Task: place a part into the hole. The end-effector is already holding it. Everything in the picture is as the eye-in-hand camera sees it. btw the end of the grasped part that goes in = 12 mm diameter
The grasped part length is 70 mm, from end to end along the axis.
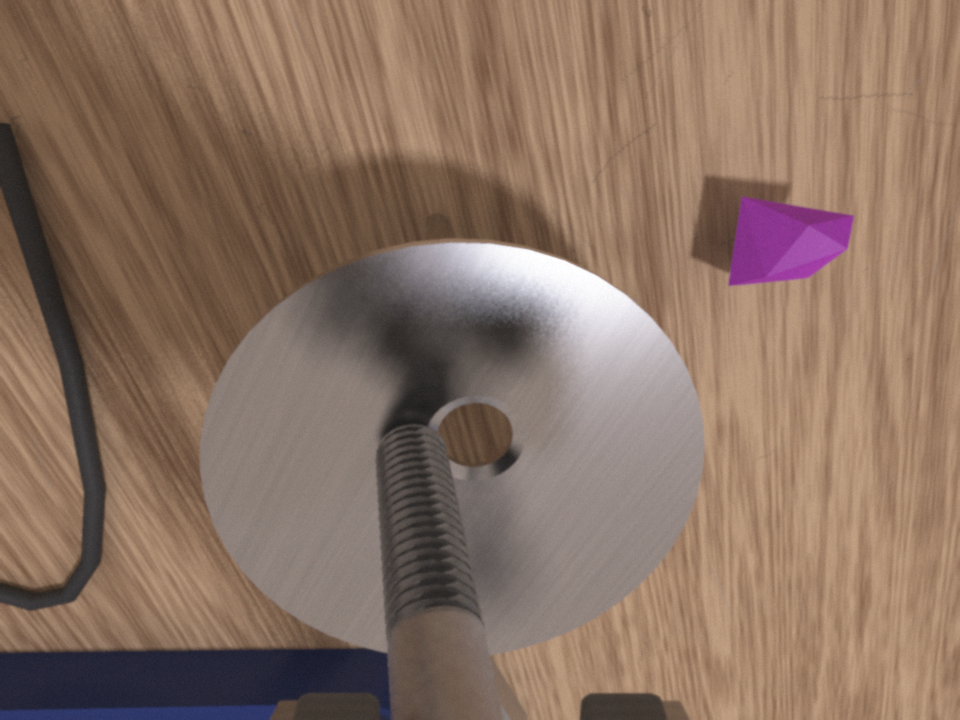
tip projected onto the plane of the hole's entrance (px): (411, 448)
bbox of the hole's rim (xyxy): [437, 406, 513, 471]
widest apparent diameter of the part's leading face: 69 px
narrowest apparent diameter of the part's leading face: 54 px
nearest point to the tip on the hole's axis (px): (475, 442)
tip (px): (411, 451)
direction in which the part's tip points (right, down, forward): [-0.18, -0.50, 0.85]

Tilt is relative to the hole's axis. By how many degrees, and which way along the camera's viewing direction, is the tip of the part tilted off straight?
5° toward the camera

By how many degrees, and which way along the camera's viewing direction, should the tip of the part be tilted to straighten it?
5° away from the camera
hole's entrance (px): (475, 439)
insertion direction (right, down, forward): [-0.07, -0.44, 0.90]

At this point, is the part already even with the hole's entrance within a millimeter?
yes

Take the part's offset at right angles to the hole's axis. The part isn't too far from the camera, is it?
Yes, it is.

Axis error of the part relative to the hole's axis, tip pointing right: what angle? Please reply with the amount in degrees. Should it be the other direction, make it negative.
-7

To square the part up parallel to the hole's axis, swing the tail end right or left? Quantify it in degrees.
7° left
